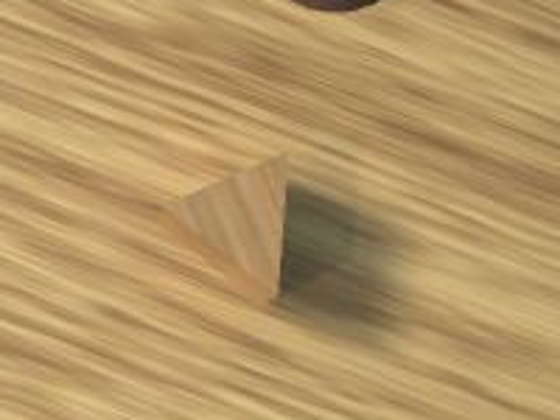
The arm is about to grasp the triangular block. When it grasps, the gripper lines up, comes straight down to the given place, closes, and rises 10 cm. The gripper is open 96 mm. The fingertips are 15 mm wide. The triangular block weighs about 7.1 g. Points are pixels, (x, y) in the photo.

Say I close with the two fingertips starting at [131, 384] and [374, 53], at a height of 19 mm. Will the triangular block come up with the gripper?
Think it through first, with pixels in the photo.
Way in: clear.
The fingers overlap it by 8 mm from their tips.
Width at the pads: 27 mm
Once gripped, the pads press on it head-on.
Weight: about 7.1 g
Center of mass: [236, 226], 4 mm horizontally from the middle of where it's gripped
The pads can hold that.
Answer: Yes.
